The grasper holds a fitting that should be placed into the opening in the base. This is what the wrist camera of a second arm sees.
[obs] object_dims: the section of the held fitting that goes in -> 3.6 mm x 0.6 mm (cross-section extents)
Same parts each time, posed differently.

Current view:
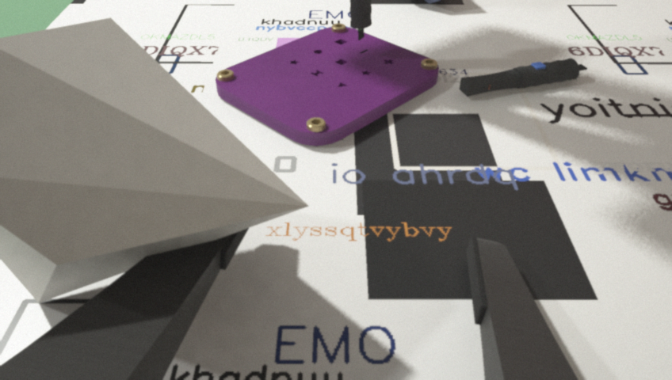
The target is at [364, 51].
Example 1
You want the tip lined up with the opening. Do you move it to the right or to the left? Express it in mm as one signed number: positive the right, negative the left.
+1.2
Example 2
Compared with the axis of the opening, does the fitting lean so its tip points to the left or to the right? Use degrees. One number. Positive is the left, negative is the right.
-2
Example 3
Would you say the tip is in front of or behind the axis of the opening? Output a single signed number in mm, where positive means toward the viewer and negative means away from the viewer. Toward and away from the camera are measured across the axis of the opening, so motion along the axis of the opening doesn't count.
+3.5
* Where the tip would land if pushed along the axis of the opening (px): [360, 55]
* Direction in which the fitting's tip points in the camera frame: [0.04, 0.78, 0.62]

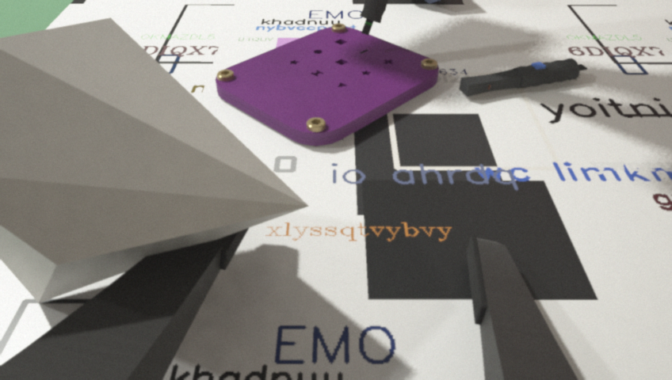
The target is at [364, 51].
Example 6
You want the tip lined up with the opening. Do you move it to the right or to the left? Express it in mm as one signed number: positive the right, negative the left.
-0.1
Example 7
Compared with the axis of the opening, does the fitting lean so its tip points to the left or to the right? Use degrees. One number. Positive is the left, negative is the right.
+19
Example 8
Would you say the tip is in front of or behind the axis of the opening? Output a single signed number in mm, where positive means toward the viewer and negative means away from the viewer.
+0.1
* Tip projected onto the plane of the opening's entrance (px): [364, 51]
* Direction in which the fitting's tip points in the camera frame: [-0.34, 0.88, 0.32]

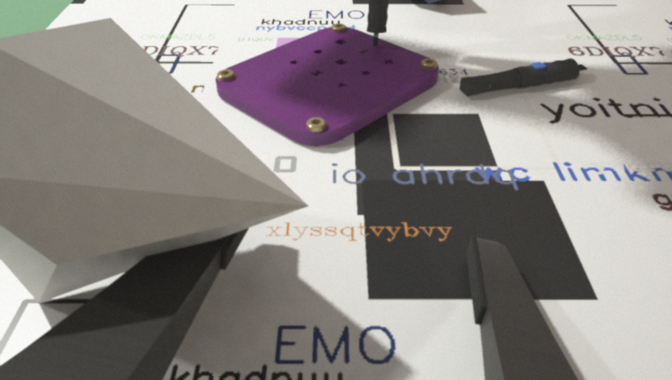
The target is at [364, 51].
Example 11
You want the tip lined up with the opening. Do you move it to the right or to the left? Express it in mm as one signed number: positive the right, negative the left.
-4.2
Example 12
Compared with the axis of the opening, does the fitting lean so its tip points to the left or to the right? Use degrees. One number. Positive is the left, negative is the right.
+2
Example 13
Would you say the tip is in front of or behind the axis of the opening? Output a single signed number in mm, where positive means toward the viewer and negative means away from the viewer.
-3.8
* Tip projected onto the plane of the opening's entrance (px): [375, 47]
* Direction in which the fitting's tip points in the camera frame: [-0.05, 0.90, 0.43]
